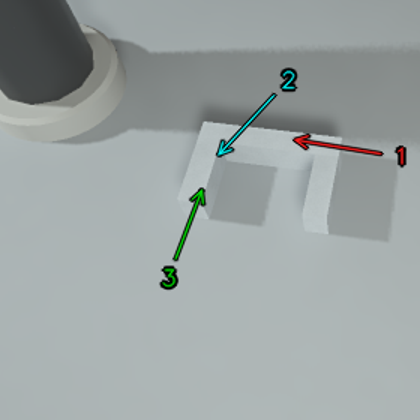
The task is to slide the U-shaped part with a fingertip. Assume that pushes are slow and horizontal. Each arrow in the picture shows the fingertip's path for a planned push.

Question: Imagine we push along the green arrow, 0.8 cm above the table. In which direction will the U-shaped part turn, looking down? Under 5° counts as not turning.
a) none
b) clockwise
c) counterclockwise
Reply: b

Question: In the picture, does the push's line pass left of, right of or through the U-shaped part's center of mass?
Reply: Left of it

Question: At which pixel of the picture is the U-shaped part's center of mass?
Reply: (267, 166)

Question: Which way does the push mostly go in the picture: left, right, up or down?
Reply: up

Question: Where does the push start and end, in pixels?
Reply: From (175, 259) to (201, 190)
